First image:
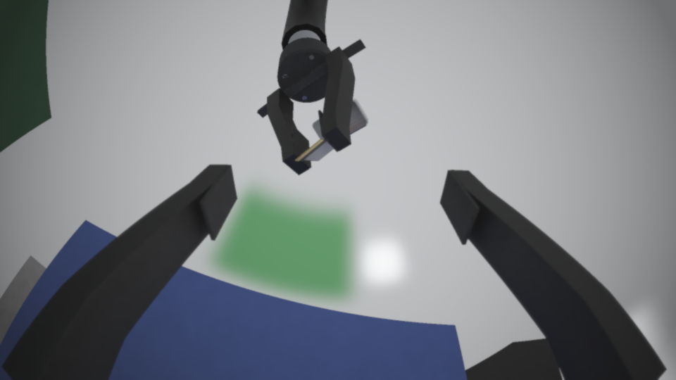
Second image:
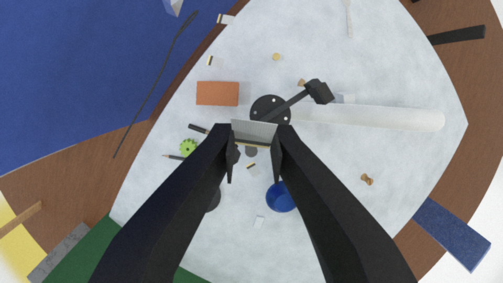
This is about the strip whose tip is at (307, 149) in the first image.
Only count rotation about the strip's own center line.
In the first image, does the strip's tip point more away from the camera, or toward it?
toward
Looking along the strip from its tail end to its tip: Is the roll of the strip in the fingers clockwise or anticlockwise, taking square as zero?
clockwise
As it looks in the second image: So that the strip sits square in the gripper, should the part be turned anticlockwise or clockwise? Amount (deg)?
7° anticlockwise
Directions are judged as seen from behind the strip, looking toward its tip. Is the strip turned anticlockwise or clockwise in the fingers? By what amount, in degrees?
7° clockwise
